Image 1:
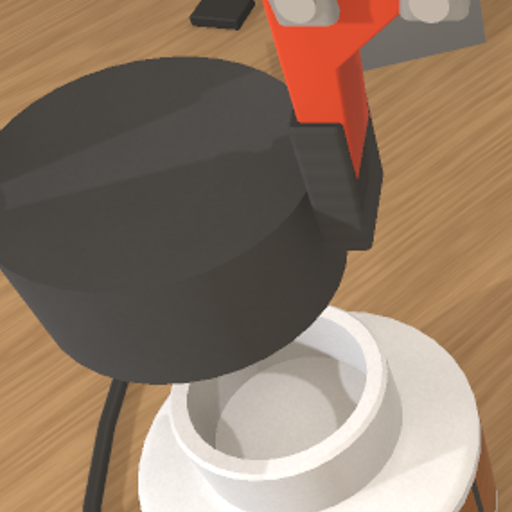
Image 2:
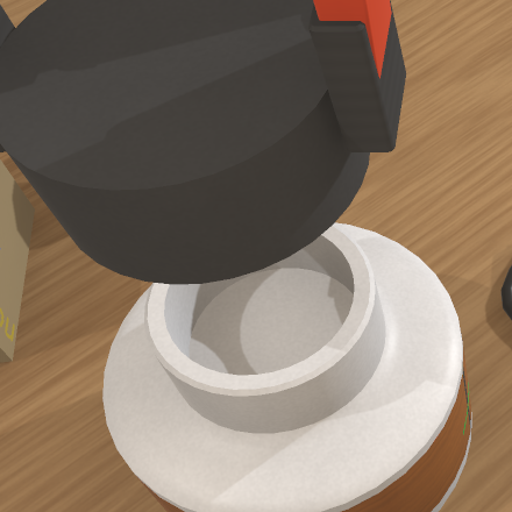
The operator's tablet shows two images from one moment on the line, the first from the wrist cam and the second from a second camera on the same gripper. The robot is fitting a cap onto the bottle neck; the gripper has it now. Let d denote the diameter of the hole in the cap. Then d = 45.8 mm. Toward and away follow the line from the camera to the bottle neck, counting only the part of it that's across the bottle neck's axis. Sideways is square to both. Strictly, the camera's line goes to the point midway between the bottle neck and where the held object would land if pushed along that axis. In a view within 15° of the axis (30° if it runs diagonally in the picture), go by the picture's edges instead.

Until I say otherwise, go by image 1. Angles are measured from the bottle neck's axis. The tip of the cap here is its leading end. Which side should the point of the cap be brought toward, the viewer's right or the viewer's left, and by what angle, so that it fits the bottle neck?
The viewer's right, 2.4°
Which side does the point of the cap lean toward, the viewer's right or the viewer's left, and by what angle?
The viewer's left, 2.4°
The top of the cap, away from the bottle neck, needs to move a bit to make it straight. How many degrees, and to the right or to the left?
2.4° to the left
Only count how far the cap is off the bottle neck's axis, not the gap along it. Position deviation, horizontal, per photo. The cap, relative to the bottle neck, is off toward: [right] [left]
Left
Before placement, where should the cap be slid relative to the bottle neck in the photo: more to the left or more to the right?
It should be slid more to the right.
